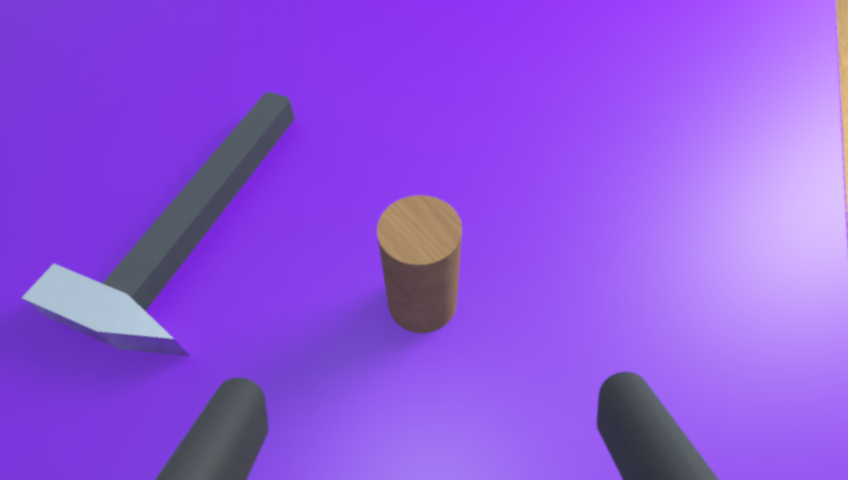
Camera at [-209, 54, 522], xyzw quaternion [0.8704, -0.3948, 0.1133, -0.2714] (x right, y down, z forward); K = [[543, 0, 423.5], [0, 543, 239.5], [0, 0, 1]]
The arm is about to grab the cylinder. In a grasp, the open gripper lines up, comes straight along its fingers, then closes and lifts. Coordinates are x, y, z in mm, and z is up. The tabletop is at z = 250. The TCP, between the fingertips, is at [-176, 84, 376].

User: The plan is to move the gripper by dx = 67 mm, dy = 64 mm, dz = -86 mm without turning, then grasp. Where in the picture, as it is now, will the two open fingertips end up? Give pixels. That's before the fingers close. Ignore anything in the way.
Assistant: [335, 276] and [512, 273]

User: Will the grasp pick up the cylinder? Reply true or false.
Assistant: true
